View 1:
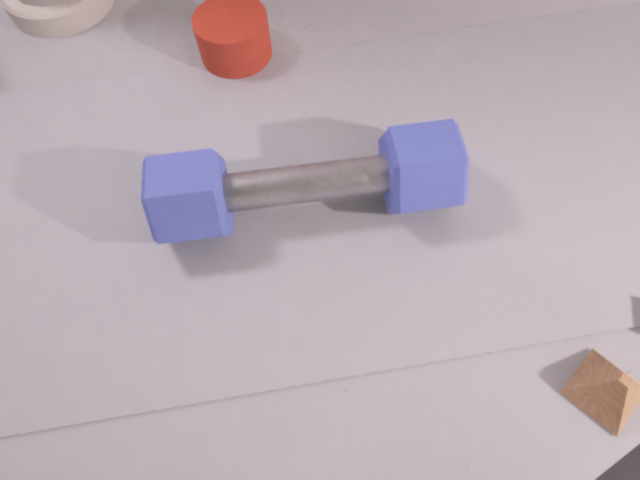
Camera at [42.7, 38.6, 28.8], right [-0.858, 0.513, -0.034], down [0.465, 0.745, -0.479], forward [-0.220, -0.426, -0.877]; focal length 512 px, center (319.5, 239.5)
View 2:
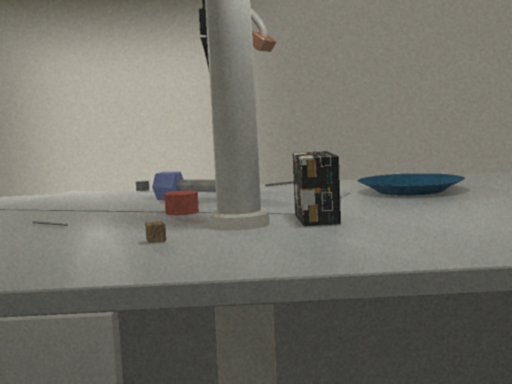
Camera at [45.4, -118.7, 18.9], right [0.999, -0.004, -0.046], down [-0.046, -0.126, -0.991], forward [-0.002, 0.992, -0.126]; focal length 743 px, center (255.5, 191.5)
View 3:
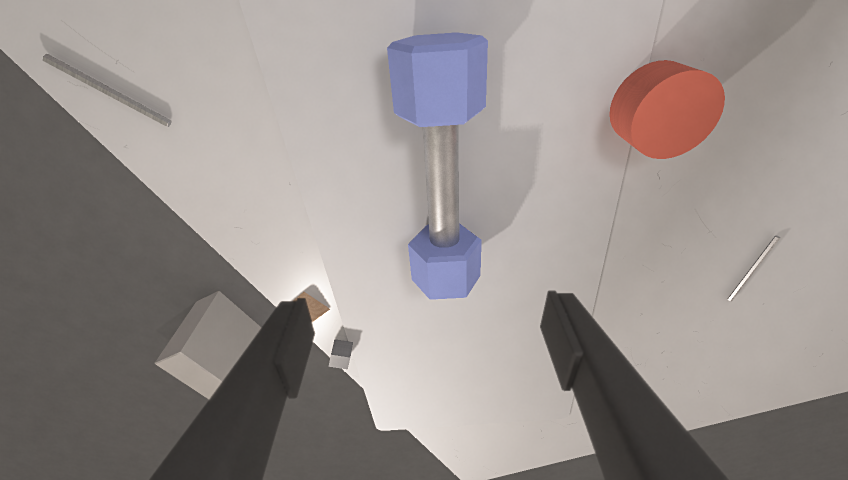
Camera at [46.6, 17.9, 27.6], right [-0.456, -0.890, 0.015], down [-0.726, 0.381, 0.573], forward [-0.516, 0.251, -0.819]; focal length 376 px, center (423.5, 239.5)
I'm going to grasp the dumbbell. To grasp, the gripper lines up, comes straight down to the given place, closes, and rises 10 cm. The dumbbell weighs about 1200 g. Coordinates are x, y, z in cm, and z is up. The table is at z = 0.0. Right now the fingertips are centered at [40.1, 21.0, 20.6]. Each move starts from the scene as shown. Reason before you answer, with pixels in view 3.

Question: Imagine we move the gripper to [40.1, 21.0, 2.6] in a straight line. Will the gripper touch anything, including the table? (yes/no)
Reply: Path of the gripper's tip: [427, 311] to [421, 111]
Height above the table: 20.6 cm to 2.6 cm
After 16.0 cm, a finger hits the dumbbell at [471, 117].
Answer: yes

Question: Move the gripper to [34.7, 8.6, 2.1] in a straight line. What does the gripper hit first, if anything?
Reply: Path of the gripper's tip: [427, 311] to [626, 95]
Height above the table: 20.6 cm to 2.1 cm
After 21.4 cm, a finger hits the plastic cylinder at [676, 89].
Answer: The plastic cylinder
